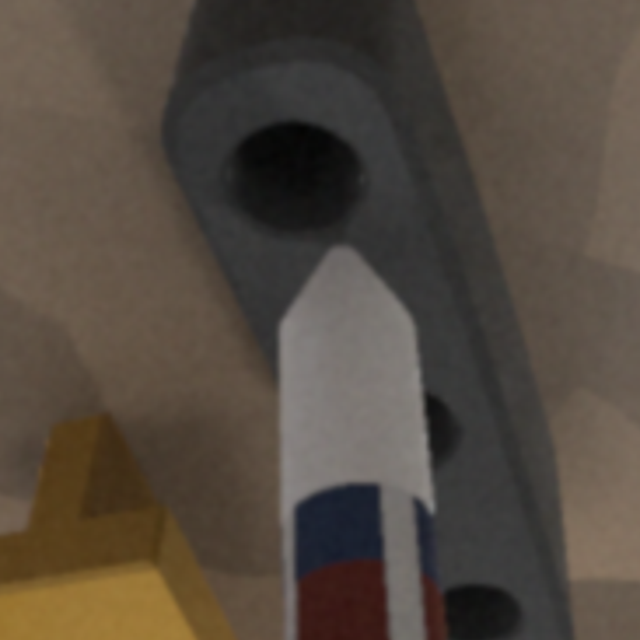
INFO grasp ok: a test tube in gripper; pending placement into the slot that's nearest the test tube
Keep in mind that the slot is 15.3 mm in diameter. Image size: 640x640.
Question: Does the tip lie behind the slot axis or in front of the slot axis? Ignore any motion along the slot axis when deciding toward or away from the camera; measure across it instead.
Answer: Behind

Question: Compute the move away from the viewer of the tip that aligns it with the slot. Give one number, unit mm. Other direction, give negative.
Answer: -8.6

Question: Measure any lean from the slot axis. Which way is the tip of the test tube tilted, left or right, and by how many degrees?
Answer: Left, 4.2 degrees

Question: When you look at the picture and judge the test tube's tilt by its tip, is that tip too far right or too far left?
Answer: The tip is too far left.

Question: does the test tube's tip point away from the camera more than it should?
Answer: no
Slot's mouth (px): x=294, y=181
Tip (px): x=341, y=257
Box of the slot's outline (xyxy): [227, 124, 362, 235]
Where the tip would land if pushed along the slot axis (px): x=342, y=245
